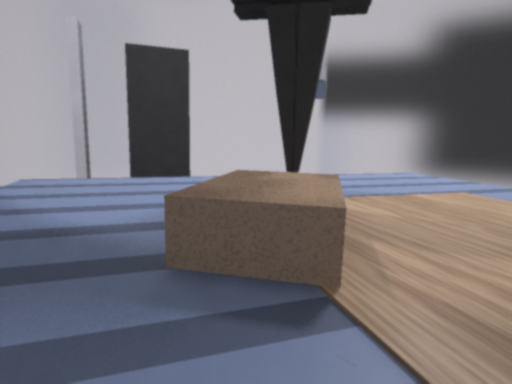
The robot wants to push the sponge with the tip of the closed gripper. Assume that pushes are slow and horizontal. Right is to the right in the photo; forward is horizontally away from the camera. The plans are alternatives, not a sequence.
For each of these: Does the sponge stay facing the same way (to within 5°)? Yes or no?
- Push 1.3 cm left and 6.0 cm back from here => Yes
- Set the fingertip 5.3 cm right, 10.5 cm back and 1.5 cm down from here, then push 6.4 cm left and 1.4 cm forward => Yes
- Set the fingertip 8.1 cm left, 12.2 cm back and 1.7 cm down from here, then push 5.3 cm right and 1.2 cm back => No
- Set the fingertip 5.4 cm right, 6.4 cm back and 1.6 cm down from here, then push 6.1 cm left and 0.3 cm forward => No
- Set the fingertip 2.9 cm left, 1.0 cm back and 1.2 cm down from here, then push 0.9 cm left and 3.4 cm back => No
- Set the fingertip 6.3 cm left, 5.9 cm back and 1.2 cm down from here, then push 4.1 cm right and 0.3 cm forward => No
